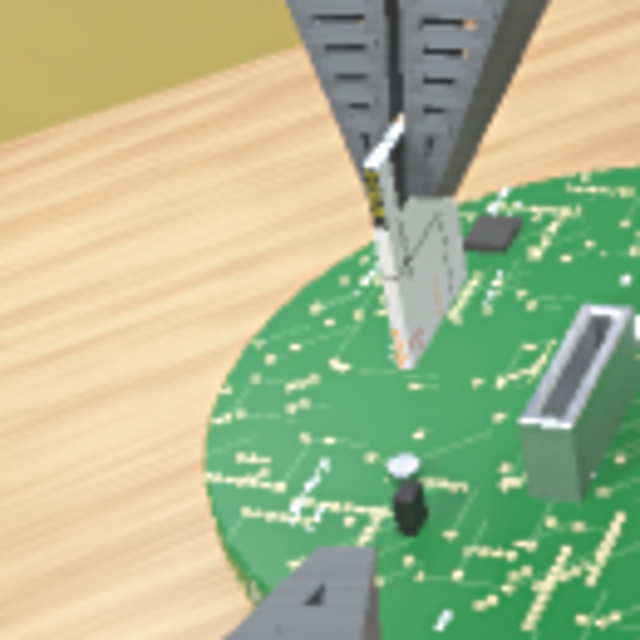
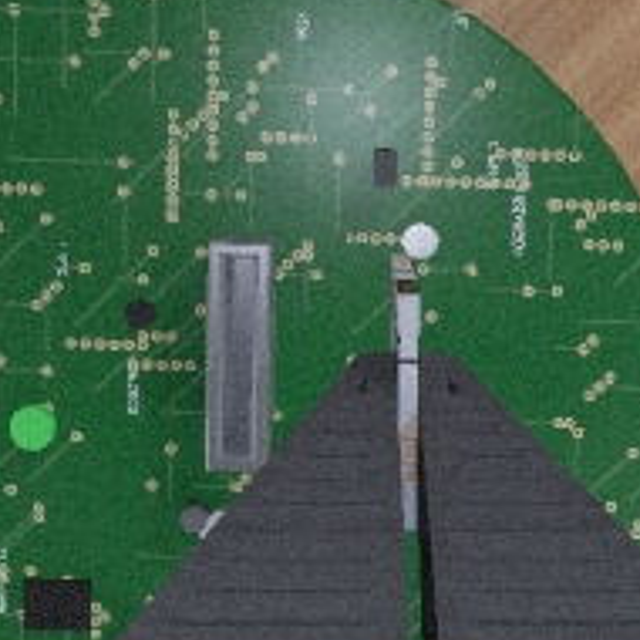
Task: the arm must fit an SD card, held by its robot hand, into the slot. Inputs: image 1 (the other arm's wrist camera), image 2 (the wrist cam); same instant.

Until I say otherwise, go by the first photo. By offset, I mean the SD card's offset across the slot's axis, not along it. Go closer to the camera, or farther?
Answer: Closer.
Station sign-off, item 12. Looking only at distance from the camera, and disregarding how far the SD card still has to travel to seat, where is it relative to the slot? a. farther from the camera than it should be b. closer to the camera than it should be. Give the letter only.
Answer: a
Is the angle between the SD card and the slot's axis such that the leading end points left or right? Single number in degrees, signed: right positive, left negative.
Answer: 0
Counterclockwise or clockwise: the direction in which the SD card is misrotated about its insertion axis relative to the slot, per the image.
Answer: counterclockwise
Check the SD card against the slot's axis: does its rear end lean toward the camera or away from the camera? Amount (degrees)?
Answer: 0 deg
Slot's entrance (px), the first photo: (577, 361)
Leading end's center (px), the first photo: (434, 322)
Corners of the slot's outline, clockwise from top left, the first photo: (592, 310), (615, 313), (561, 415), (536, 412)
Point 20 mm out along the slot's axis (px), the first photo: (563, 241)
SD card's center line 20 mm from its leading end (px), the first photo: (414, 200)
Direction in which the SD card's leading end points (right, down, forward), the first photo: [0.10, 0.78, 0.62]
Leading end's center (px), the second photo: (399, 352)
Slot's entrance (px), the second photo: (237, 359)
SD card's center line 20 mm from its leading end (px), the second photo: (404, 387)
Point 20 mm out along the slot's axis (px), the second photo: (221, 394)
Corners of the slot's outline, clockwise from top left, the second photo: (224, 258), (253, 259), (250, 457), (221, 456)
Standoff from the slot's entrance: 6.2 mm
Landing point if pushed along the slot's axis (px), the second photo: (397, 343)
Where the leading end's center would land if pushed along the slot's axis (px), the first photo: (440, 357)
